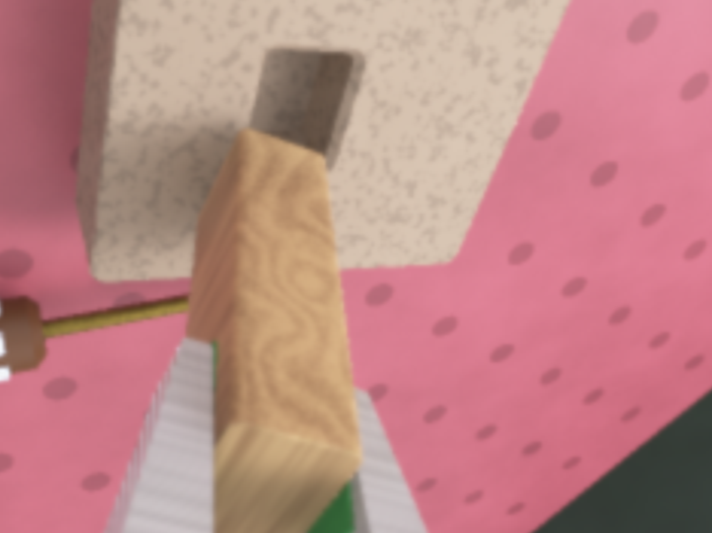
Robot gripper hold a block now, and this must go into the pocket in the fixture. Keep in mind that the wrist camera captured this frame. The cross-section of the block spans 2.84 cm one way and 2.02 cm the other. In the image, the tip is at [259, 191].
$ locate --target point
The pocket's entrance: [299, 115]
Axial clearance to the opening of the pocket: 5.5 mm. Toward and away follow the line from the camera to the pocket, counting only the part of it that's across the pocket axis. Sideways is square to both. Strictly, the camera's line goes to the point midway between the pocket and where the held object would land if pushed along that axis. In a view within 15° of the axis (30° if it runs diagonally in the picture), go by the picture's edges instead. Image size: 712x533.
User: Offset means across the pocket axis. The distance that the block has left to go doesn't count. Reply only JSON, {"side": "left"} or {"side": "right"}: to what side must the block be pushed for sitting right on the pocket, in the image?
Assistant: {"side": "right"}
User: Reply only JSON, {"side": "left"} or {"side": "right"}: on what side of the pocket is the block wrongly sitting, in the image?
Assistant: {"side": "left"}
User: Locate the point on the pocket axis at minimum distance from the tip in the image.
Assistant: [308, 128]
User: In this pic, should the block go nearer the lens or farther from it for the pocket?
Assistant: Nearer
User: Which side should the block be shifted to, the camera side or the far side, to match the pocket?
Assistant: The camera side, 8.2 mm.
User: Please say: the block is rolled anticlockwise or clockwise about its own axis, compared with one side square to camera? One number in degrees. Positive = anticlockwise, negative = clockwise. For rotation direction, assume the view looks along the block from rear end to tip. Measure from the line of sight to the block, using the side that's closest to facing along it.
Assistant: -23.0
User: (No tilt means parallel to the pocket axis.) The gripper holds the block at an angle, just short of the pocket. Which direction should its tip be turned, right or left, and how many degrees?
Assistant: Left, 14.7 degrees
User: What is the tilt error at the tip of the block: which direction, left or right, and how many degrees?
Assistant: Right, 14.7°
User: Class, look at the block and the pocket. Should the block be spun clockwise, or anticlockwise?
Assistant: anticlockwise
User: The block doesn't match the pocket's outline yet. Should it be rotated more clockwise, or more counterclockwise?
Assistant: It should be rotated more counterclockwise.
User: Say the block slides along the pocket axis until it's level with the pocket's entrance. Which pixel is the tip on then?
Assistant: [252, 177]
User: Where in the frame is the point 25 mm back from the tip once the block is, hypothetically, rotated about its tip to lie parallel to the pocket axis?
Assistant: [297, 264]
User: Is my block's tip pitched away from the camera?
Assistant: Yes.
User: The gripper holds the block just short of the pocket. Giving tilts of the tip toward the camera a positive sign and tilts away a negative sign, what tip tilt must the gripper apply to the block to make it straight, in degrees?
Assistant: +10.0°
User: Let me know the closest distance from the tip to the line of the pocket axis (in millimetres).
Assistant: 18.1
